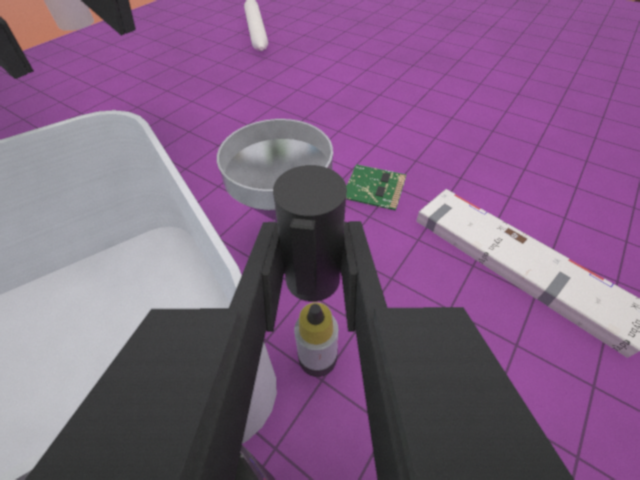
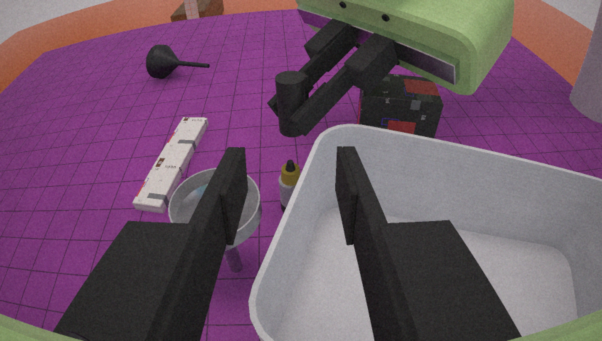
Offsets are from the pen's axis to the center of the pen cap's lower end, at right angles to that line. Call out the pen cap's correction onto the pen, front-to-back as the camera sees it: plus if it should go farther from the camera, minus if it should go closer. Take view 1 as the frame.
+3.3 mm

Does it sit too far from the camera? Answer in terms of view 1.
No.
